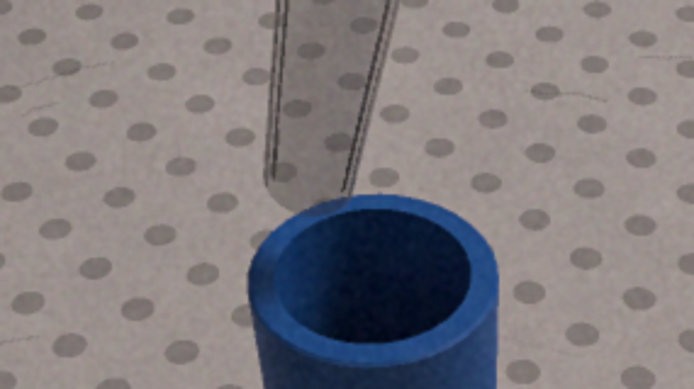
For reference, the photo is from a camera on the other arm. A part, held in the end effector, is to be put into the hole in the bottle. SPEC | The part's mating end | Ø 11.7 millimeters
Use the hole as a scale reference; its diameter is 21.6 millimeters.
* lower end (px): (308, 178)
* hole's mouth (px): (372, 273)
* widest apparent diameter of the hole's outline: 197 px
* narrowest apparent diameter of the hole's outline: 135 px
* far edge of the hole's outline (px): (365, 209)
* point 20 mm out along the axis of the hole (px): (361, 117)
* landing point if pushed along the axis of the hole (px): (318, 266)
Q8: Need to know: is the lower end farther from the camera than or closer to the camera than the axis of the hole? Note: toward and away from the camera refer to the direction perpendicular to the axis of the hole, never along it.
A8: farther
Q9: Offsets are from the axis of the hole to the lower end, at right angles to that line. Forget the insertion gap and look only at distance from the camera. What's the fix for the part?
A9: Move it toward the camera.
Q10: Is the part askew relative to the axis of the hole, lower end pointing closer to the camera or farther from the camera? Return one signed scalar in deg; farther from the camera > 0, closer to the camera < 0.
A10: 14
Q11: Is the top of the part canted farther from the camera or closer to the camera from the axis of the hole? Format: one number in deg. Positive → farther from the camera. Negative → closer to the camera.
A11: -14
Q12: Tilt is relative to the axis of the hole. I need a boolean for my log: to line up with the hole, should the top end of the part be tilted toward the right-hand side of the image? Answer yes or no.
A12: no
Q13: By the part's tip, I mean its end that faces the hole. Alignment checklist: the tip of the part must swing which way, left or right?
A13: right
